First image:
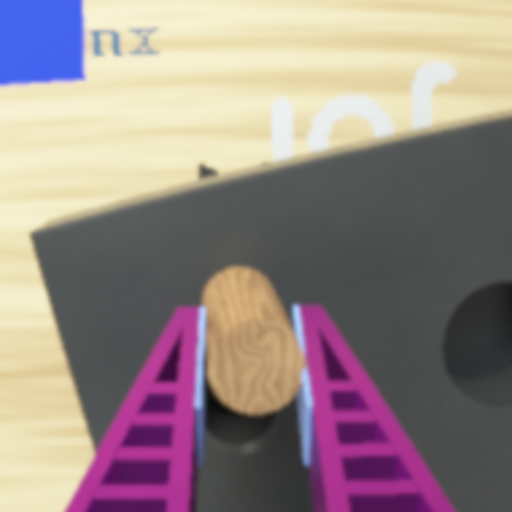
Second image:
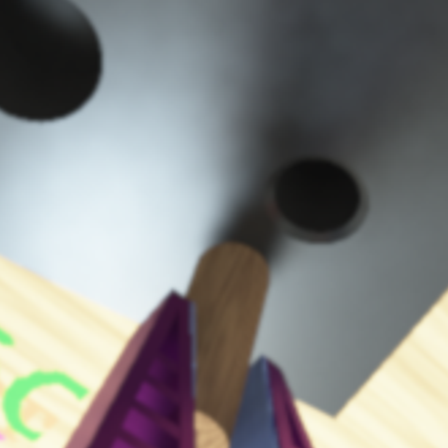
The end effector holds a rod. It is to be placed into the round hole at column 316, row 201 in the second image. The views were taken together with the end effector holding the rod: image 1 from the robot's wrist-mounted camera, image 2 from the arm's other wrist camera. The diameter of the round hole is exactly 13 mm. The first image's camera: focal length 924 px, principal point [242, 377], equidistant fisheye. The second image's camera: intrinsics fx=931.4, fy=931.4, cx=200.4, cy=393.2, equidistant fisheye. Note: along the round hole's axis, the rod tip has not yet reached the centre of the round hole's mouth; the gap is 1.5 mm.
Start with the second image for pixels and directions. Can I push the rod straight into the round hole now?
No. Shift the rod 10.1 mm right and 15.7 mm toward the camera. Then push it straight in.
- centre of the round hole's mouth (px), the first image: [238, 410]
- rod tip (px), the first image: [239, 303]
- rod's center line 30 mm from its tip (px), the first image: [252, 351]
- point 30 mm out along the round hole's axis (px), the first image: [244, 478]
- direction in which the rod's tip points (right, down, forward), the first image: [-0.06, -0.28, 0.96]
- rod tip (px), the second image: [232, 275]
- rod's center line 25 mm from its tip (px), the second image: [201, 378]
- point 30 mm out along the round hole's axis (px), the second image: [295, 328]
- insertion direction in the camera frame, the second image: [0.18, -0.68, 0.71]
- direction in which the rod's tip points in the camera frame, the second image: [0.20, -0.66, 0.73]
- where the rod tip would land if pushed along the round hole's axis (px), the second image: [234, 269]
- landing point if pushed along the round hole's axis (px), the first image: [238, 301]
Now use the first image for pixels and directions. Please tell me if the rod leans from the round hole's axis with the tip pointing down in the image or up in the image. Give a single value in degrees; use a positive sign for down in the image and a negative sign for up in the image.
-0.6
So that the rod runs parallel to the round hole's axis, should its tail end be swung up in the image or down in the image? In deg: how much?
up, 0.6°
